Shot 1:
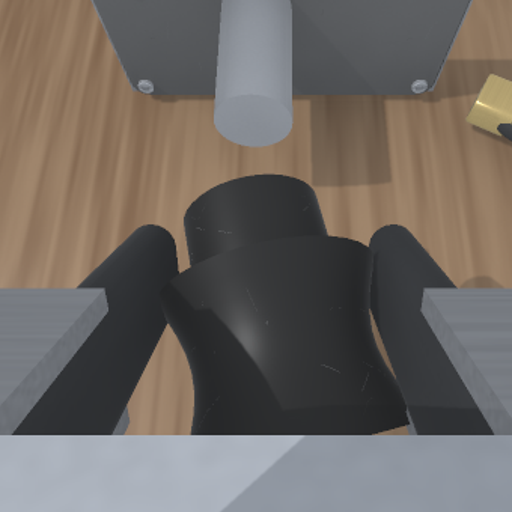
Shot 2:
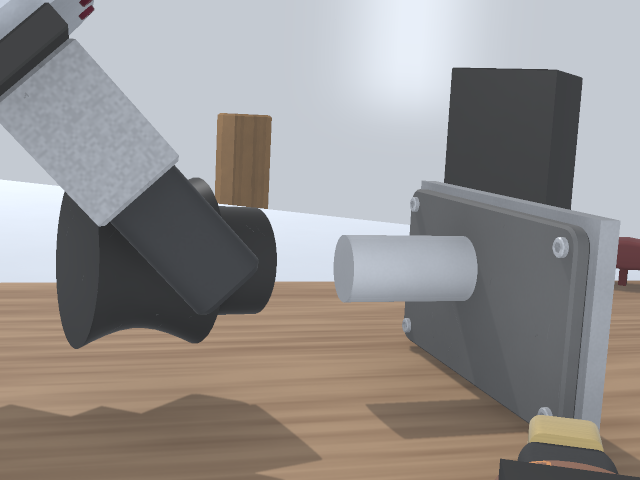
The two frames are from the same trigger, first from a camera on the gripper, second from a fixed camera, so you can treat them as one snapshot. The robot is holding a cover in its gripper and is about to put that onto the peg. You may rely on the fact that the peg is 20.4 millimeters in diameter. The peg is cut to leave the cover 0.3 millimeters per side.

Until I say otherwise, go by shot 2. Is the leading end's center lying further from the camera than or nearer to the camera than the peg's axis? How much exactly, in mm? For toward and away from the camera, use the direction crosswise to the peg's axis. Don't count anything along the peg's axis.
0.9 mm nearer
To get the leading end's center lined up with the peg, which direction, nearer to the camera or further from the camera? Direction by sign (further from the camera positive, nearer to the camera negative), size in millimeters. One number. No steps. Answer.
0.9
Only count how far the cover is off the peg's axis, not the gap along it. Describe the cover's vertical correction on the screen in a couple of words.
Move it down
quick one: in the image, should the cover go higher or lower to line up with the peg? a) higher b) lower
b
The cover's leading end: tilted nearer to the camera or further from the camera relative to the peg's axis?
further
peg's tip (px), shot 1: (253, 122)
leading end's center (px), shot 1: (251, 214)
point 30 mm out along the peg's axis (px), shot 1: (250, 227)
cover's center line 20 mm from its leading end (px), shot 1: (269, 293)
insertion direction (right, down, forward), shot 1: [0.00, -0.94, 0.33]
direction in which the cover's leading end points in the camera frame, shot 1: [-0.23, -0.90, 0.37]
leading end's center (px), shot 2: (253, 260)
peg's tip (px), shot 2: (343, 268)
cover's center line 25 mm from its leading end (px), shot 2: (172, 260)
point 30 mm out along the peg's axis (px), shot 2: (245, 268)
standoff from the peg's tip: 27.8 mm
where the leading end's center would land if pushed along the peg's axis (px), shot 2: (344, 260)
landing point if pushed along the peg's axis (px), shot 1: (254, 116)
